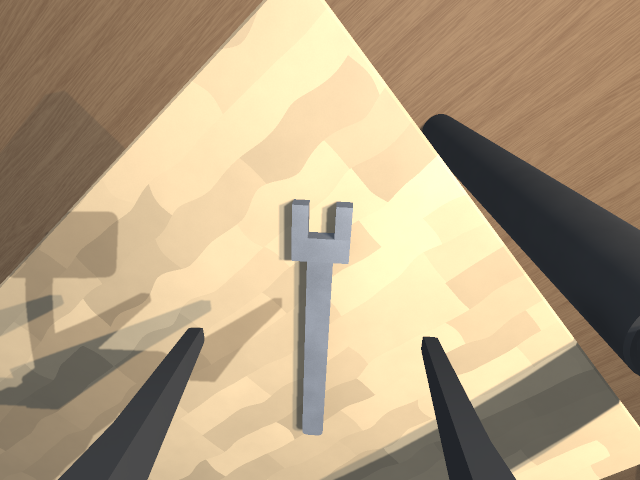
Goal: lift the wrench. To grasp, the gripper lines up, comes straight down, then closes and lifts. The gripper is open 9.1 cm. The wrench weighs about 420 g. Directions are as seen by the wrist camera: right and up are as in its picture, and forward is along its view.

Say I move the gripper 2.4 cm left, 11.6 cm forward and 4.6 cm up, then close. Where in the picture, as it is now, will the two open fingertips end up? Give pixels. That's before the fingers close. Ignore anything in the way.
(219, 230) and (345, 234)

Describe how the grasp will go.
A finger hits the wrench on the way in.
